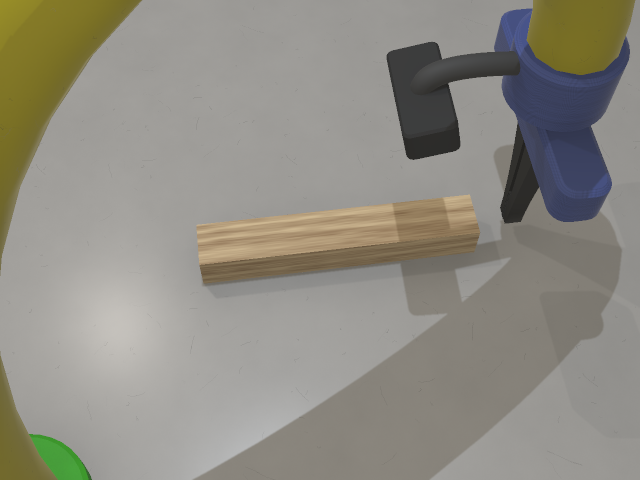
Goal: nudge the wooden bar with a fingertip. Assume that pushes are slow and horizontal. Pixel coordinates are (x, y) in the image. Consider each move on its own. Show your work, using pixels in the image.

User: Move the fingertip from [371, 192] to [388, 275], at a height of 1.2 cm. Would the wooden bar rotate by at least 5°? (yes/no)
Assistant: Center of mass: [337, 238]
Looking along the push, its line passes 3.3 cm left of the center of mass.
Pushing on the left turns it clockwise.
Answer: yes

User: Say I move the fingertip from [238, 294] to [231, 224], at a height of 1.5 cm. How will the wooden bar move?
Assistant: Center of mass: [337, 238]
Looking along the push, its line passes 7.8 cm left of the center of mass.
Pushing on the left turns it clockwise.
Answer: It slides, and turns clockwise by about 20° (seen from above).

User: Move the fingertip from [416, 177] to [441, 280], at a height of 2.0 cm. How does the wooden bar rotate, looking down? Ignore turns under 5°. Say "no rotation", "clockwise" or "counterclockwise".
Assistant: Center of mass: [337, 238]
Looking along the push, its line passes 6.8 cm left of the center of mass.
Pushing on the left turns it clockwise.
Answer: clockwise

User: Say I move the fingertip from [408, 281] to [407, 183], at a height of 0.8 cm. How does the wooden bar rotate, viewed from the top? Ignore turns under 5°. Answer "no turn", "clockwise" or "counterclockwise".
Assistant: Center of mass: [337, 238]
Looking along the push, its line passes 5.3 cm right of the center of mass.
Pushing on the right turns it counterclockwise.
Answer: counterclockwise

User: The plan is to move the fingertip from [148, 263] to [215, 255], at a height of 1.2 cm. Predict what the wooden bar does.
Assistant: Center of mass: [337, 238]
Looking along the push, its line passes 0.1 cm right of the center of mass.
That leaves almost no lever to turn it.
Answer: It slides along with almost no turn.

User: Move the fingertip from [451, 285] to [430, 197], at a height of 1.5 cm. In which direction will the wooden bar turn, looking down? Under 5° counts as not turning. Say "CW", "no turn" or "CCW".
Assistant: Center of mass: [337, 238]
Looking along the push, its line passes 7.6 cm right of the center of mass.
Pushing on the right turns it counterclockwise.
Answer: CCW
